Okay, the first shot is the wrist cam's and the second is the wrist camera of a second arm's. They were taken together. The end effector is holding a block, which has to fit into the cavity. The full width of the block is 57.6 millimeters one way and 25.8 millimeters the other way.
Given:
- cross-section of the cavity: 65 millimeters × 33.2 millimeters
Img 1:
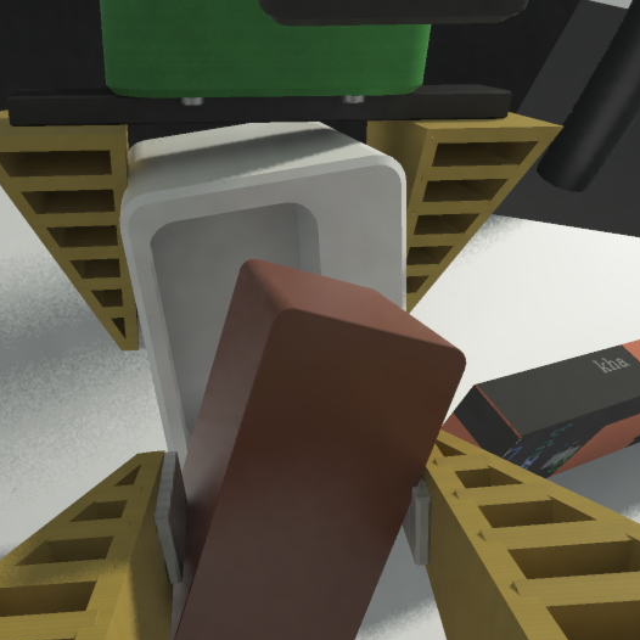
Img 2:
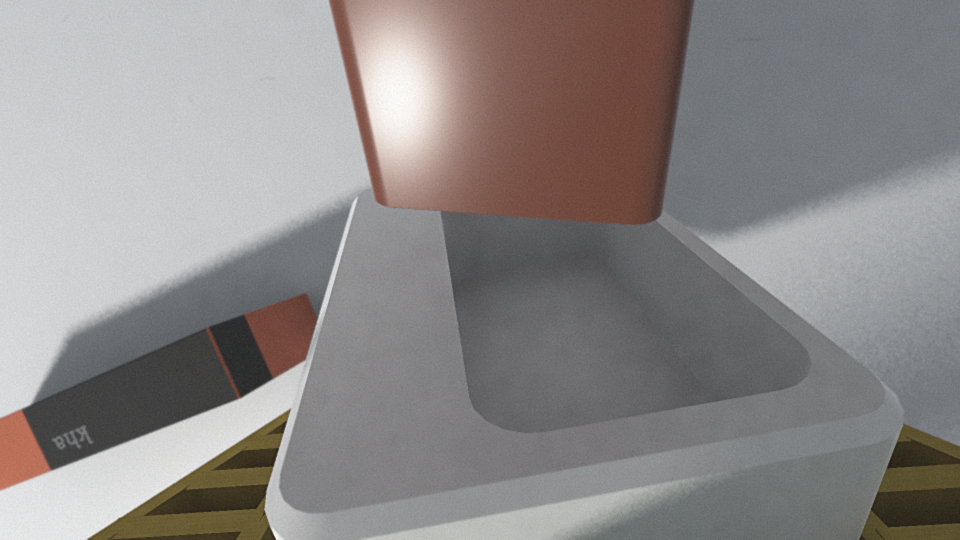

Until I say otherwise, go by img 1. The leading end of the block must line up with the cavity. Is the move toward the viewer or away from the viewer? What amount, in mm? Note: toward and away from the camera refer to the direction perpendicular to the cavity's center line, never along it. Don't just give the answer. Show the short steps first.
Img 1: leading end at (267, 423), cavity at (249, 360)
Img 2: leading end at (556, 102), cavity at (563, 253)
Let g be the gap along the axis, d the offset away from img 1's camera, and s the offset to the right in img 1
s ≈ -0.6 mm
In img 1 it looks 12.0 mm out along the axis: 0.5 g + 0.86 d = 12.0
In img 2 it looks 19.4 mm out along the axis: 0.89 g + 0.41 d - 0.18 s = 19.4
Solving: g = 20.8 mm, d = 1.8 mm
Final answer: toward, 1.8 mm
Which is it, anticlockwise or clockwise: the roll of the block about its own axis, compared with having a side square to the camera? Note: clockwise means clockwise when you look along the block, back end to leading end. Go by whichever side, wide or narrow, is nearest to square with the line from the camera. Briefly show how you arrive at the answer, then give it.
Across its leading end, its midline runs from (199, 409) to (333, 437)
Square to the camera, that would run from (201, 447) to (334, 399)
So it's rolled about 35° clockwise
Final answer: clockwise
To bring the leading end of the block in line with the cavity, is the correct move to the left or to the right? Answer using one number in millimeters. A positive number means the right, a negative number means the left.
0.6
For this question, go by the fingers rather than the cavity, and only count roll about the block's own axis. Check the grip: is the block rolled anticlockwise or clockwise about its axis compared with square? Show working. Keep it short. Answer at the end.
Across its leading end, its midline runs from (199, 409) to (333, 437)
Square in the fingers, that would run from (198, 434) to (336, 412)
So it's rolled about 23° clockwise
Final answer: clockwise
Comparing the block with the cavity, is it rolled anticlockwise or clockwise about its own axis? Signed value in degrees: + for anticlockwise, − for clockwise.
-24
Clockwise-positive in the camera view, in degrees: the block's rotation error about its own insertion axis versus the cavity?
24°
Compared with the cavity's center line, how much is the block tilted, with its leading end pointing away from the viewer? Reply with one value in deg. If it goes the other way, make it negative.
9
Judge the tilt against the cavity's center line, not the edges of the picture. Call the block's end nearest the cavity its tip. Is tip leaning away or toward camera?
away
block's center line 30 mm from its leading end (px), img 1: (304, 521)
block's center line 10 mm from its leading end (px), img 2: (557, 17)
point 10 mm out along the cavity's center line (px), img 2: (561, 187)
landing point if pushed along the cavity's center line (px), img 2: (561, 247)
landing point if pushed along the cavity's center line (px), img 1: (249, 368)
